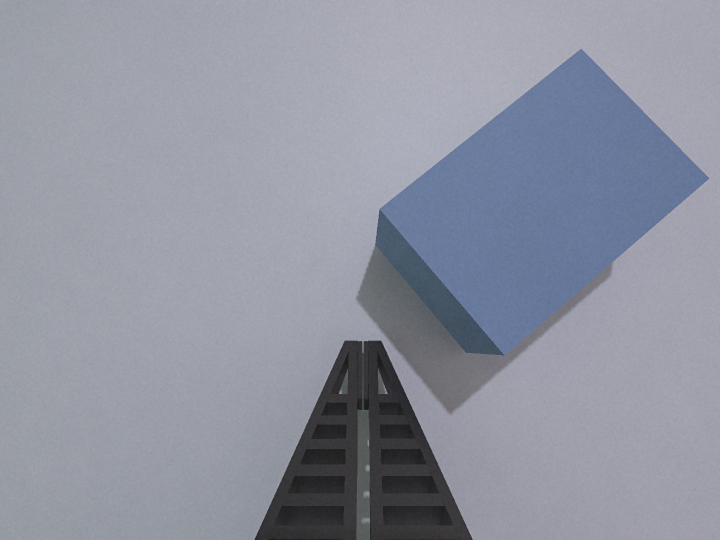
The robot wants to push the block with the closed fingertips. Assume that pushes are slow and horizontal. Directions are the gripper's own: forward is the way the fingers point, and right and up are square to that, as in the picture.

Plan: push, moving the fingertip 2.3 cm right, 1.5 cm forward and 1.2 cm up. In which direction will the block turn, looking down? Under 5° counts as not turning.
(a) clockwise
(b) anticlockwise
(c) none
c
